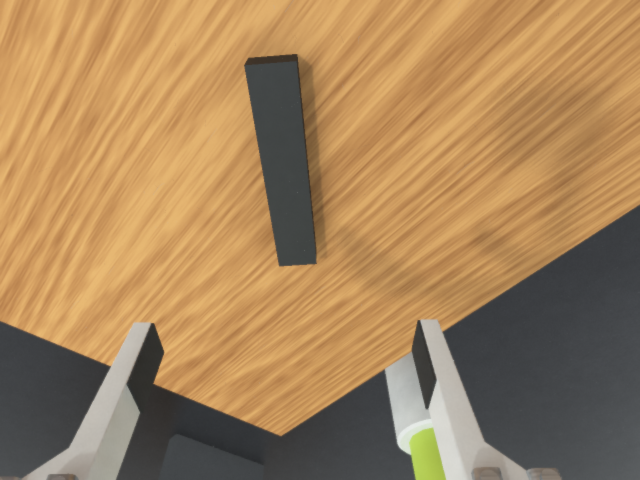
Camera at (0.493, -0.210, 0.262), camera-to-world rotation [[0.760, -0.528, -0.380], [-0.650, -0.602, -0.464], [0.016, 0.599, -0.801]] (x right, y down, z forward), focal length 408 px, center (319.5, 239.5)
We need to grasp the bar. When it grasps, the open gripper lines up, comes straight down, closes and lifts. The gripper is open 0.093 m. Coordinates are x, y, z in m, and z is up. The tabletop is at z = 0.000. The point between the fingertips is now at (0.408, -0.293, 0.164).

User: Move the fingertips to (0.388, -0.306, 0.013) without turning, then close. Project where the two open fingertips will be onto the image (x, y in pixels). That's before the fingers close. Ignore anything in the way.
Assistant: (223, 188) and (357, 187)

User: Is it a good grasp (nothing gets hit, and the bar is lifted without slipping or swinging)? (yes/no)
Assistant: yes

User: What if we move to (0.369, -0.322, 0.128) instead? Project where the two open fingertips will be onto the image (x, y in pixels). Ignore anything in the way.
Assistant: (181, 344) and (365, 342)

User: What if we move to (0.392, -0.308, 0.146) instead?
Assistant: (177, 340) and (392, 337)

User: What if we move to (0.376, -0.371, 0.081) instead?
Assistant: (268, 318) and (412, 317)

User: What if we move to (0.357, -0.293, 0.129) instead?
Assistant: (116, 326) and (310, 324)

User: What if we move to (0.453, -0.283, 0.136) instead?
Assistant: (234, 211) and (486, 210)

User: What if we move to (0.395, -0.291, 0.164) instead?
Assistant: (133, 350) and (382, 347)

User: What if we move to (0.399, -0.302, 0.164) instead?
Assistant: (163, 360) and (405, 357)

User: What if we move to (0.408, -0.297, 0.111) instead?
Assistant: (199, 254) and (395, 252)
